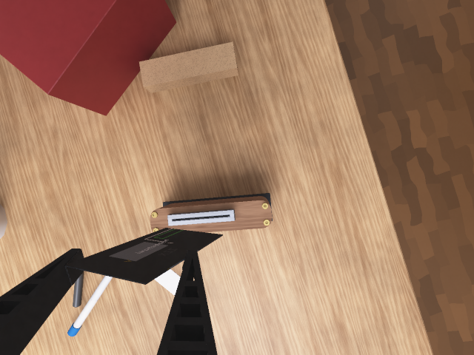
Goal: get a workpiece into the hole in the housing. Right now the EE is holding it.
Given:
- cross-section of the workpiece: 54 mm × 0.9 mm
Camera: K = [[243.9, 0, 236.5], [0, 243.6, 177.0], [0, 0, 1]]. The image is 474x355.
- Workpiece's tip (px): [193, 231]
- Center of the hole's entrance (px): [200, 218]
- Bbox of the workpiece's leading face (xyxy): [167, 227, 221, 235]
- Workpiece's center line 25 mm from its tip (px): [175, 239]
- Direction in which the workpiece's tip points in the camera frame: [0.36, -0.04, 0.93]
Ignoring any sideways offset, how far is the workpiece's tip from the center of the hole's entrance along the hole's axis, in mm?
Can't tell exactly at this size: probably 17 to 42 mm. A closer look would settle it.
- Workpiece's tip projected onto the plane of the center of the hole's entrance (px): [200, 224]
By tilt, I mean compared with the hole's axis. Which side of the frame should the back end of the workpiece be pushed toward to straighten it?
Right
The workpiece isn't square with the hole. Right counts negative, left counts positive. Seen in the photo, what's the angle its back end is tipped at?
16°
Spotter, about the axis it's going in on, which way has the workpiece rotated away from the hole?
Clockwise
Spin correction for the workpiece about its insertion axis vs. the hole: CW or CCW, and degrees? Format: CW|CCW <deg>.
CCW 6
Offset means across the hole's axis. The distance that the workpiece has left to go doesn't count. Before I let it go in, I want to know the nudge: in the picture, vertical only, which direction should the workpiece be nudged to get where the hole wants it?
Up
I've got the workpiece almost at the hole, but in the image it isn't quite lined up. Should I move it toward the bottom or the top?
top
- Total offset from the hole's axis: 5.9 mm
